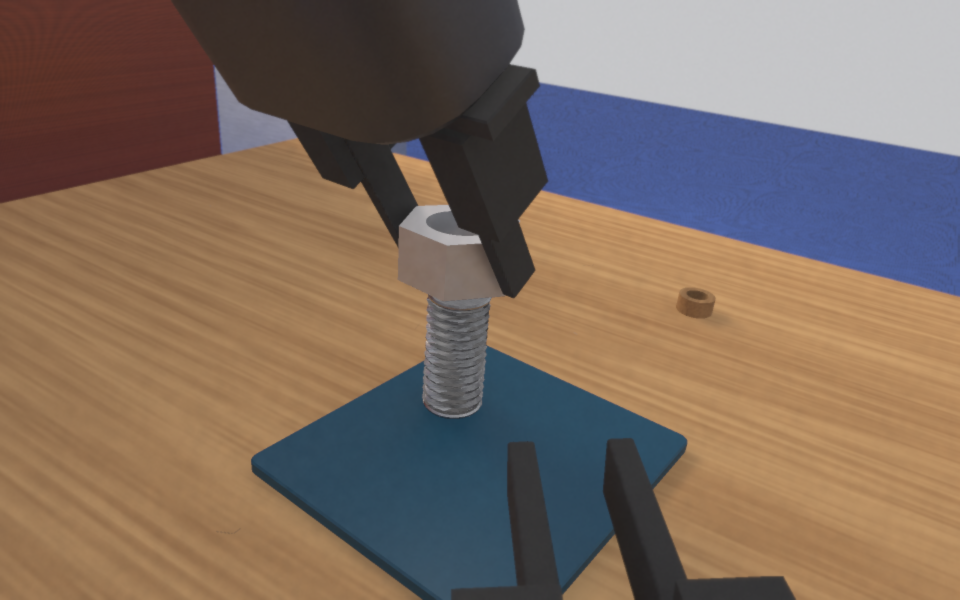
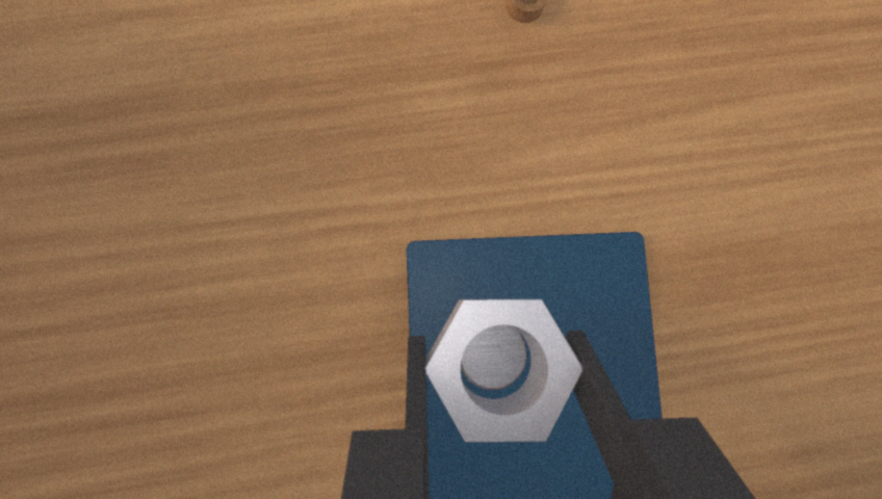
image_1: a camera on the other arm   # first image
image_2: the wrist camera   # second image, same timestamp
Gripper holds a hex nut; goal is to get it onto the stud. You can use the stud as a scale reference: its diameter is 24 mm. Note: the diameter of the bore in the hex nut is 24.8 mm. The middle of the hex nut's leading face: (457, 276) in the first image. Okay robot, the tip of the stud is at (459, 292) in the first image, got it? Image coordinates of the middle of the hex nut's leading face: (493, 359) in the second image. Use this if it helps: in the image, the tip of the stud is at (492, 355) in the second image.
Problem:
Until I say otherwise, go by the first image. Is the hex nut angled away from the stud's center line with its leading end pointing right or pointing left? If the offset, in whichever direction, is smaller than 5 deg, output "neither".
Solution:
neither
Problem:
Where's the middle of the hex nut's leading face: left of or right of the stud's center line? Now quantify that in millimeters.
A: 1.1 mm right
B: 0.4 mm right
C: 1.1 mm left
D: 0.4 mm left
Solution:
C
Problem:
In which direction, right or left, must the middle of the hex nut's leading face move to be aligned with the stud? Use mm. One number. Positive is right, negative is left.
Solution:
1.1
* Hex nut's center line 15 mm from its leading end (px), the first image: (460, 237)
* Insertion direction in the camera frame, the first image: [-0.07, 0.89, 0.45]
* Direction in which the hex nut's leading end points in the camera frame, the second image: [-0.03, 0.12, 0.99]
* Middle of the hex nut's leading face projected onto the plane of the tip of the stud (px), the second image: (490, 356)
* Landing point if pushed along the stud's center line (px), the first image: (456, 292)
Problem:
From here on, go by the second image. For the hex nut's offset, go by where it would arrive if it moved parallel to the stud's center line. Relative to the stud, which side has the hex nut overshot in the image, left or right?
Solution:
Left
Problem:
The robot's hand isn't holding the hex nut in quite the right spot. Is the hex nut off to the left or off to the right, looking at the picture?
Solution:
It's off to the left.
